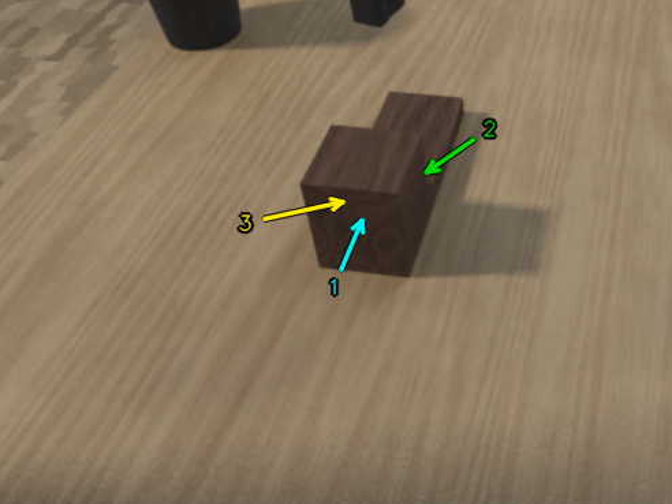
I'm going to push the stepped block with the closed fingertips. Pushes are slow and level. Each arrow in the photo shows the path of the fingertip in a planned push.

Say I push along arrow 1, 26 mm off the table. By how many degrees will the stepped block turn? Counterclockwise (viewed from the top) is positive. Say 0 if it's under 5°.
0
